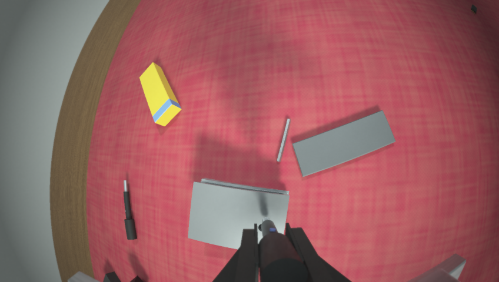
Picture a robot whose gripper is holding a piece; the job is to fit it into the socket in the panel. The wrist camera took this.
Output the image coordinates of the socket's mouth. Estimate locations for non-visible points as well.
(262, 227)
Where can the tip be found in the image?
(266, 220)
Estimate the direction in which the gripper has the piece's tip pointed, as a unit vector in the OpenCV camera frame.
[0.02, 0.19, 0.98]
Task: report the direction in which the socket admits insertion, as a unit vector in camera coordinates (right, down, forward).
[0.11, 0.17, 0.98]
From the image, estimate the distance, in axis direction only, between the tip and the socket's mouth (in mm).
4
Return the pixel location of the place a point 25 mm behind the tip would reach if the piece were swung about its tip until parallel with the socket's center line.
(264, 232)
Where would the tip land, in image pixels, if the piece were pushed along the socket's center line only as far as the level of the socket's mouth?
(266, 219)
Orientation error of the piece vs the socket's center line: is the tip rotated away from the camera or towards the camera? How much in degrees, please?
1 deg away
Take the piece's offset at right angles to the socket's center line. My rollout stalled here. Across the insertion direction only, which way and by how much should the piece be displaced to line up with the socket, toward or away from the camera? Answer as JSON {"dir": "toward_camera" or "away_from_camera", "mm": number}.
{"dir": "away_from_camera", "mm": 6}
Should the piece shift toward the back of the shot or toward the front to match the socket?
Toward the back
